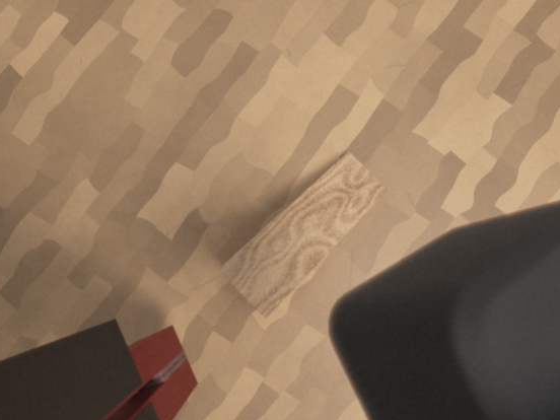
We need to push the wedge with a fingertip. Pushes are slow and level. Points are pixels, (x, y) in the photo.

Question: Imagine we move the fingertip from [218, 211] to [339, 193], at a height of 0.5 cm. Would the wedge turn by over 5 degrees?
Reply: Yes.
